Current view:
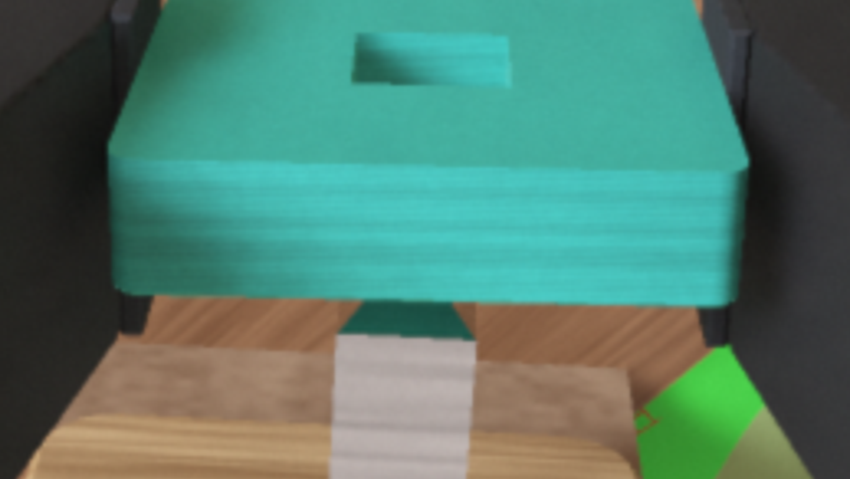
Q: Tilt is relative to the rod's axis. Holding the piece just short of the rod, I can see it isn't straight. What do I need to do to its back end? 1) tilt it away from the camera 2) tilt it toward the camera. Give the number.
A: 2
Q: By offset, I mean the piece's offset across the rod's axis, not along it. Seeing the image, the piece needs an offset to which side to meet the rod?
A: The left
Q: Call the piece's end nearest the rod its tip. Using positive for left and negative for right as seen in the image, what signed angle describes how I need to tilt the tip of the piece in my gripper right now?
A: 2.2°
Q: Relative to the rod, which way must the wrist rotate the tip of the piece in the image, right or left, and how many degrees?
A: Left, 2.2 degrees
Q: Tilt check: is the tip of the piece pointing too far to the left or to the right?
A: right
